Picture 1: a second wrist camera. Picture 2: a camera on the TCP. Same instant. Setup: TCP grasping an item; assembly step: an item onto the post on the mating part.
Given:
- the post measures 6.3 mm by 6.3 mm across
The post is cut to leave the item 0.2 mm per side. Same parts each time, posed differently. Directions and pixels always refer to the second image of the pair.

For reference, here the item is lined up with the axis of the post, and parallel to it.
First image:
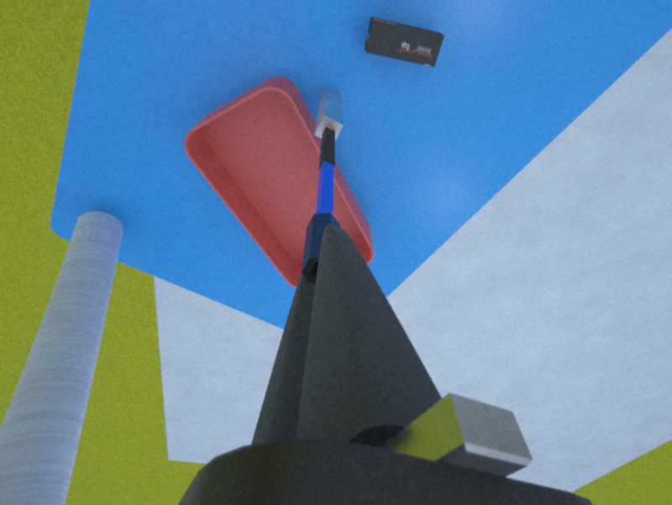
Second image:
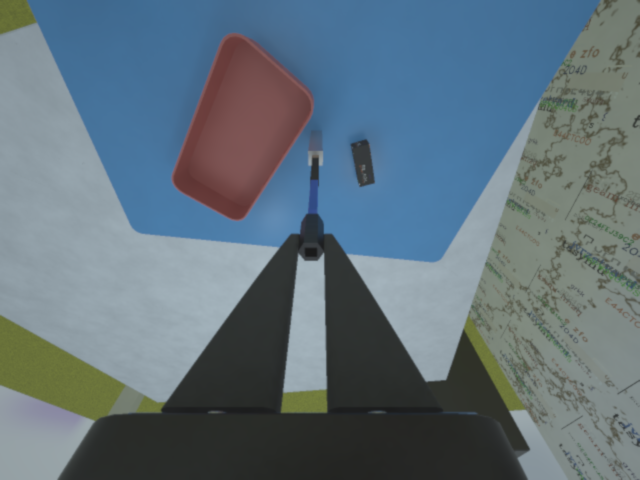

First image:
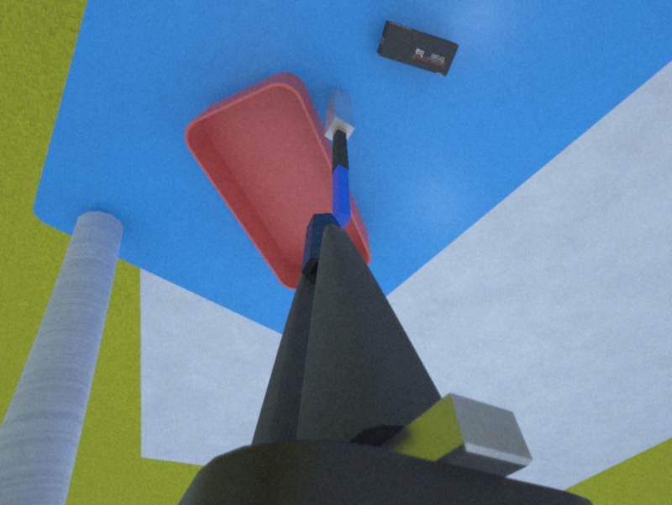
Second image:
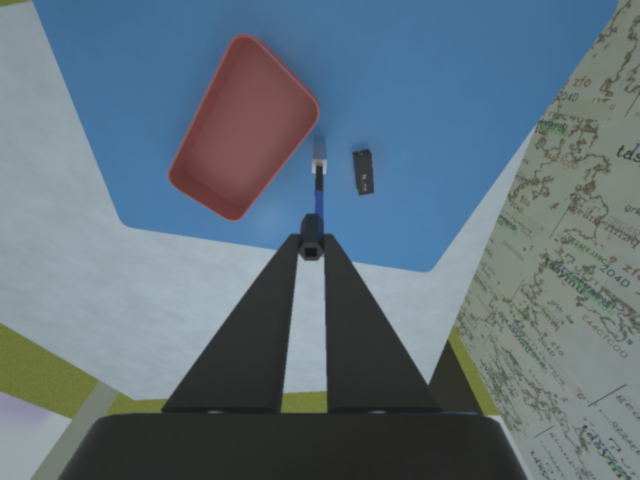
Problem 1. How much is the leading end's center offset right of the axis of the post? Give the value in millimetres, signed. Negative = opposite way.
-4
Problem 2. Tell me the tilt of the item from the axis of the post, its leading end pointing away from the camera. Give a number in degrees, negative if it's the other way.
0
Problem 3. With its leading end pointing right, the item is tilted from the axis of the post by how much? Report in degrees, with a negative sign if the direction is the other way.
0
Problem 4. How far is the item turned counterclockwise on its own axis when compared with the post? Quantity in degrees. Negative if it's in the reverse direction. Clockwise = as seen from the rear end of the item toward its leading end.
4
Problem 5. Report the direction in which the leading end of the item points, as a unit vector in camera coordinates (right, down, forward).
[0.00, -0.61, 0.79]
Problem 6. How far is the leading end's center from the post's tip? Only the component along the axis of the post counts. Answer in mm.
3 mm

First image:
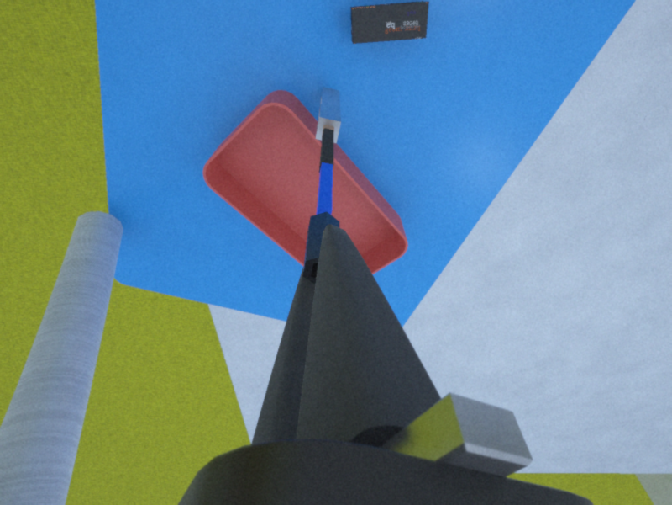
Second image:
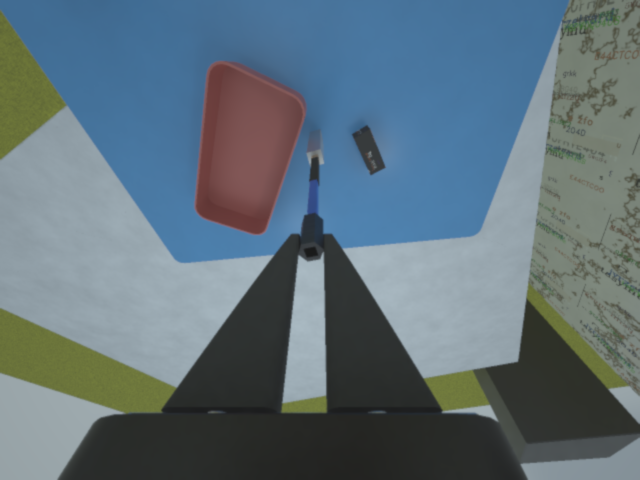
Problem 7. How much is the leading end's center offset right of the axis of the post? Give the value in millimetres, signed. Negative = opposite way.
0
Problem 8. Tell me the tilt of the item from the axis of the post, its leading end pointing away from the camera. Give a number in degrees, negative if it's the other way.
0
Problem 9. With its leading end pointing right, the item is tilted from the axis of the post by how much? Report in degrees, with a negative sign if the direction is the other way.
0
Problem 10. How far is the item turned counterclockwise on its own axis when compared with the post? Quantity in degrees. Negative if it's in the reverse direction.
0
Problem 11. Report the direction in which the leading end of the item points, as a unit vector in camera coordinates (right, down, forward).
[0.00, -0.61, 0.79]
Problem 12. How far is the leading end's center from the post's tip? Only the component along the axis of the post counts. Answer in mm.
9 mm

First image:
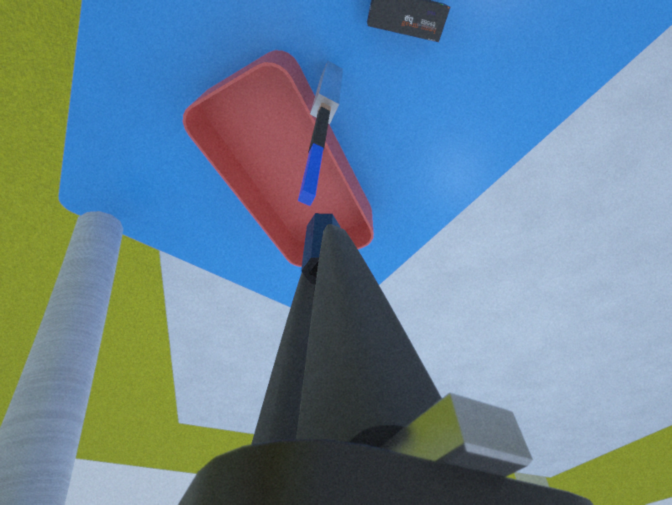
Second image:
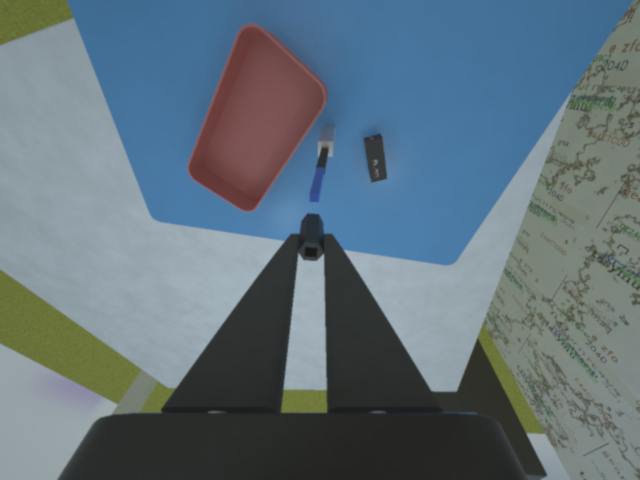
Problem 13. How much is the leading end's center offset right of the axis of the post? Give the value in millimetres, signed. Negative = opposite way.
2
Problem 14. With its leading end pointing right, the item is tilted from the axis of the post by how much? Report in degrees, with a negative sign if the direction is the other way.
-5
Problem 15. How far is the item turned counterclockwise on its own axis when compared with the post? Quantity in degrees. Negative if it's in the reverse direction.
-6
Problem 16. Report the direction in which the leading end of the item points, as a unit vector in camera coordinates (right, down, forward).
[0.00, -0.61, 0.79]
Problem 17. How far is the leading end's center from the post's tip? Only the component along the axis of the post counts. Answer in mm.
15 mm

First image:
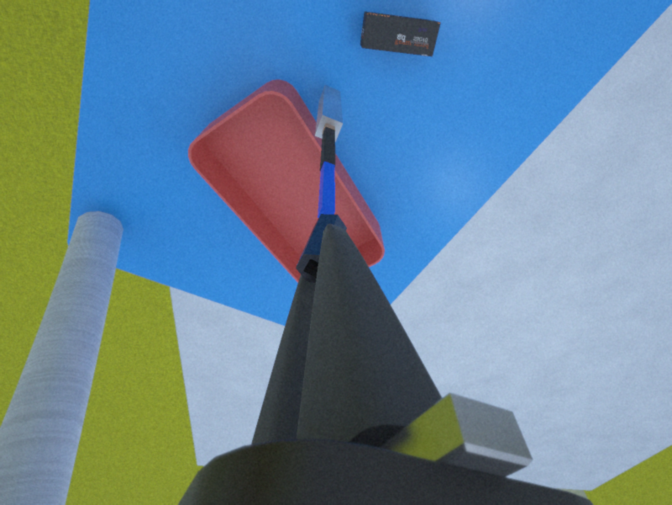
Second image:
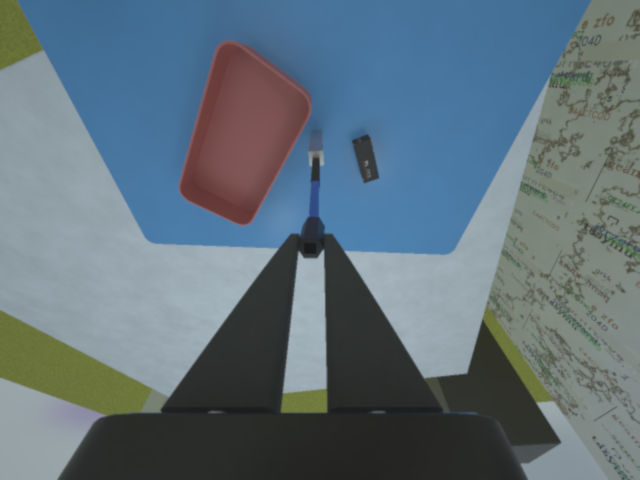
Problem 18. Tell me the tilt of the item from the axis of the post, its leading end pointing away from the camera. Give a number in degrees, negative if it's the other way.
10
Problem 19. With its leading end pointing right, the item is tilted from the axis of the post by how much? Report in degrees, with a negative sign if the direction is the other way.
3
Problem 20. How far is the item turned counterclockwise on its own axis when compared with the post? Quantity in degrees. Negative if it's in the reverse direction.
-4
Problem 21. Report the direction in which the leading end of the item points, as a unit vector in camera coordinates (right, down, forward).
[0.04, -0.46, 0.89]
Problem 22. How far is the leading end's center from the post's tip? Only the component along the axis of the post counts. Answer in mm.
9 mm

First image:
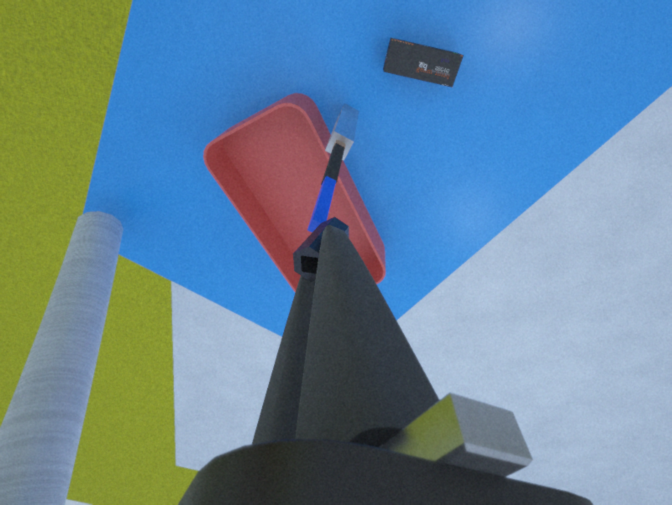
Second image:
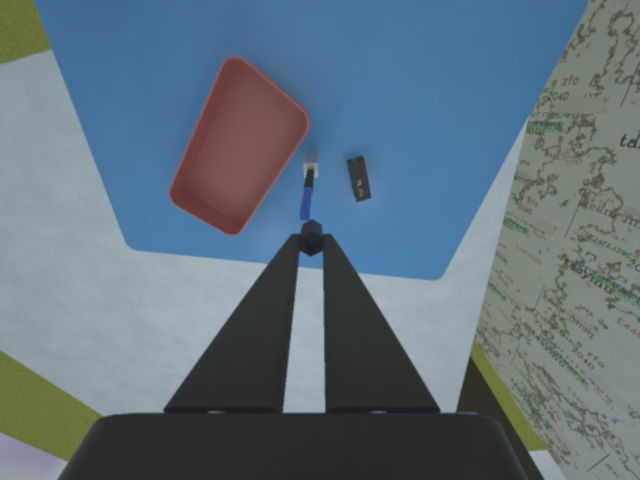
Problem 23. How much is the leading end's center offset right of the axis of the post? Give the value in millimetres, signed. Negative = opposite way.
6
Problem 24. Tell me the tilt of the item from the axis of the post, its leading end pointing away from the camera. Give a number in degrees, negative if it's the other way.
14
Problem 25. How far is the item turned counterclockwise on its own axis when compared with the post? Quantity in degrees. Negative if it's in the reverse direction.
29
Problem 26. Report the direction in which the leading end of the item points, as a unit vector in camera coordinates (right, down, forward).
[-0.02, -0.30, 0.95]
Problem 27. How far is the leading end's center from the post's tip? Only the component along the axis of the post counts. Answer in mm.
4 mm
